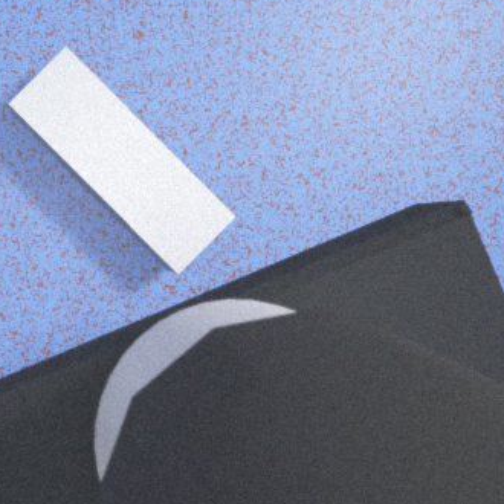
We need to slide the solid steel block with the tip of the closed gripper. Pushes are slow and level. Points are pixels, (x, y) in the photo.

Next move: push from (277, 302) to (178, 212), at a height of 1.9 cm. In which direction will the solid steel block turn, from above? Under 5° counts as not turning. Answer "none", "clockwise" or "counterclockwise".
none
